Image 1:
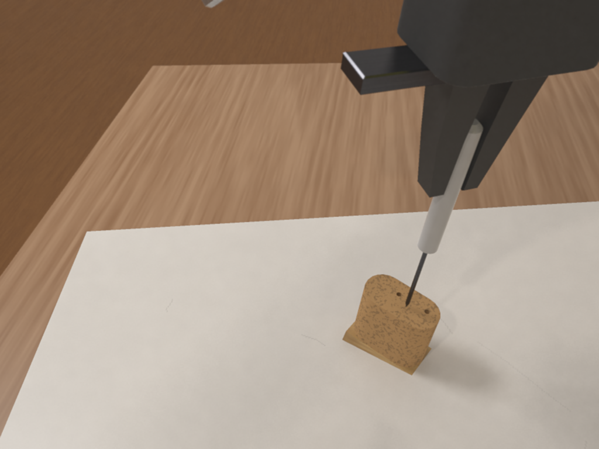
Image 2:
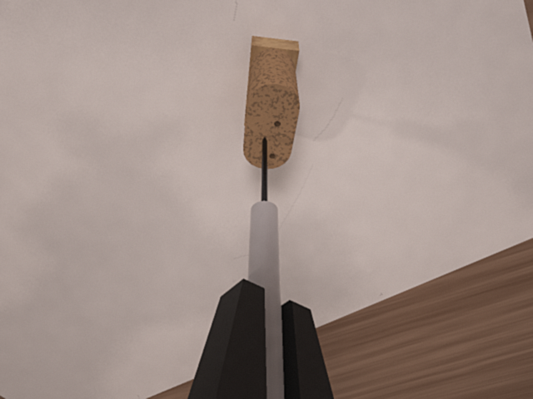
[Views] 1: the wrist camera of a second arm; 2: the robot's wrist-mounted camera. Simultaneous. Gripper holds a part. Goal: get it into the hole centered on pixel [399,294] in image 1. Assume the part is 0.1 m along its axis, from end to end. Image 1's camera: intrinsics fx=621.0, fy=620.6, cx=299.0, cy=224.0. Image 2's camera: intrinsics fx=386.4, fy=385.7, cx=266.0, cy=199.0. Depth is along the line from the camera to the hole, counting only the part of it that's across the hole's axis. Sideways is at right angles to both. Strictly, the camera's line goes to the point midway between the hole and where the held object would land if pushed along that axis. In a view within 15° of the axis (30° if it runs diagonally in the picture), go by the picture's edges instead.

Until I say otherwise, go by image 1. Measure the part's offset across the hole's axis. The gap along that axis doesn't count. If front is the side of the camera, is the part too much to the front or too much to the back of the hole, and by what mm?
Too much to the front, 5 mm.
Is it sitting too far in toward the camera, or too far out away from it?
Too far in toward the camera
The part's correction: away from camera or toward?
Away from the camera.
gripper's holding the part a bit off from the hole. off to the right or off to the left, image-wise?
to the right
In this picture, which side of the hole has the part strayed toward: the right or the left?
It has strayed toward the right.
